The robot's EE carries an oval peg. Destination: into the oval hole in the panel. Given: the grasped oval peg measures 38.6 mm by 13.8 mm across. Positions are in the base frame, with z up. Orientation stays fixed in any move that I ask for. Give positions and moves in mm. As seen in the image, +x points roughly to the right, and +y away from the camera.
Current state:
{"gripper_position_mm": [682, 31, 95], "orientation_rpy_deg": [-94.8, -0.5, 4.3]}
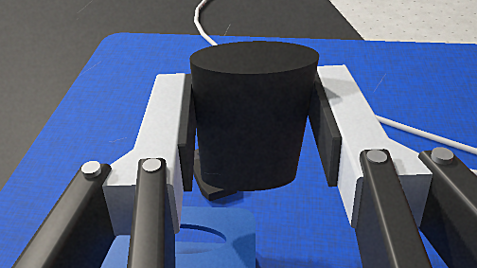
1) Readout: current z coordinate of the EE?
95
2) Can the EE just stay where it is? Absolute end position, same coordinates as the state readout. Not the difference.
[682, 31, 95]
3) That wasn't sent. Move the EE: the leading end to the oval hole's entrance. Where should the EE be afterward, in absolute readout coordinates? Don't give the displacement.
[654, 14, 75]
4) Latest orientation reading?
[-94.8, -0.5, 4.3]
